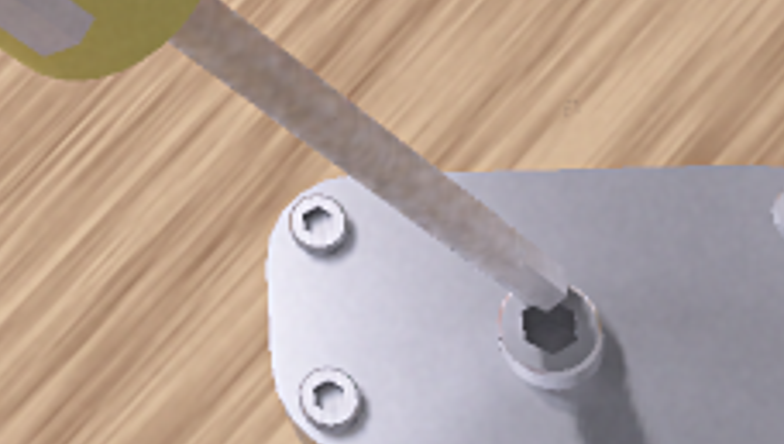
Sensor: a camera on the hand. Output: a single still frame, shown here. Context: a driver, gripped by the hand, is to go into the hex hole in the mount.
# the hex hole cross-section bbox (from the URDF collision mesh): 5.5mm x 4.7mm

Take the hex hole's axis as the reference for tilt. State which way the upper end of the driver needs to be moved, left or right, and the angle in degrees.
Right, 21.3 degrees

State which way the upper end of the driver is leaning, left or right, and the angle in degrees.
Left, 21.3 degrees

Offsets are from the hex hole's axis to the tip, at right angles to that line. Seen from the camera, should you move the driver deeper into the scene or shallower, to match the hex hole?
Shallower

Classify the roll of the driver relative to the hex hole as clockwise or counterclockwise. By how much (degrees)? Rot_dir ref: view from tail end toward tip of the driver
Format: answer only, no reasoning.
Clockwise, 1.0°
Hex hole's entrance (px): [549, 325]
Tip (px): [545, 285]

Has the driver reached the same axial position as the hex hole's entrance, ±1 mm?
Yes
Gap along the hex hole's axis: 1 mm
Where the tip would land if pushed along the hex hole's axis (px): [545, 289]
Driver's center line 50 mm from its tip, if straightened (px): [516, 58]
